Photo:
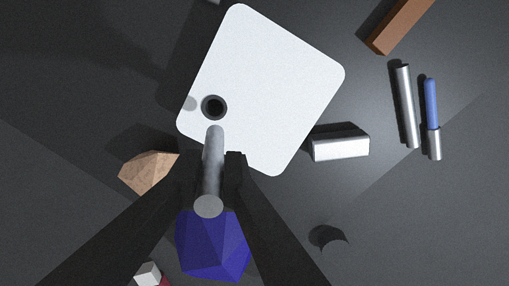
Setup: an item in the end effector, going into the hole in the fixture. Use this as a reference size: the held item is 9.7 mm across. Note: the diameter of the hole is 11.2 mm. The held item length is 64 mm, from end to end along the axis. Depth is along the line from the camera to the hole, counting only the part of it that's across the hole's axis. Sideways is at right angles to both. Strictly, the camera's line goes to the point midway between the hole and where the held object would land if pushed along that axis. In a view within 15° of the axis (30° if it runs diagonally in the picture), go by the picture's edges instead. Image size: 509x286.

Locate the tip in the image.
(215, 132)
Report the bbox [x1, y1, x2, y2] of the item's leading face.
[206, 124, 224, 141]
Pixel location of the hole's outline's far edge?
(211, 116)
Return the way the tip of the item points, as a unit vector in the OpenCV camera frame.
[-0.10, -0.42, 0.90]
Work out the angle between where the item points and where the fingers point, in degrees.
4 degrees
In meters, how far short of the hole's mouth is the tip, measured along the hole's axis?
0.025 m
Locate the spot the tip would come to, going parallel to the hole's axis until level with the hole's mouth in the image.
(219, 119)
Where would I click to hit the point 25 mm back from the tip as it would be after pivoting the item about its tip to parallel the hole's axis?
(209, 151)
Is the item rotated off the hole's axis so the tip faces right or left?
left
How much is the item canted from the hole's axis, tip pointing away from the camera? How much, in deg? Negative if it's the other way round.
-1
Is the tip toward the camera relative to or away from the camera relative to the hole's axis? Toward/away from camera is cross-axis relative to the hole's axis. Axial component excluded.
away
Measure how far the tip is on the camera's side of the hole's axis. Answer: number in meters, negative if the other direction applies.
-0.006
